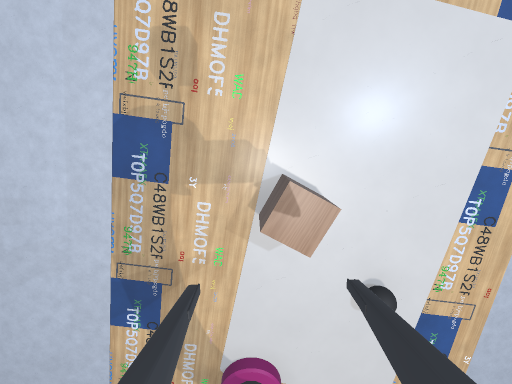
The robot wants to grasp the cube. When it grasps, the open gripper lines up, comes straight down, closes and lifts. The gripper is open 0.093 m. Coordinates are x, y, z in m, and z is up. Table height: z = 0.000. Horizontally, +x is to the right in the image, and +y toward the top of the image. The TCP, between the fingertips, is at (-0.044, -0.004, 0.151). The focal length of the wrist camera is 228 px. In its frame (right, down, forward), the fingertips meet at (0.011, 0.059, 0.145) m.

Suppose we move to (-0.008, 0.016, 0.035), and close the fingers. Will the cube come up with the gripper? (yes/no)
yes
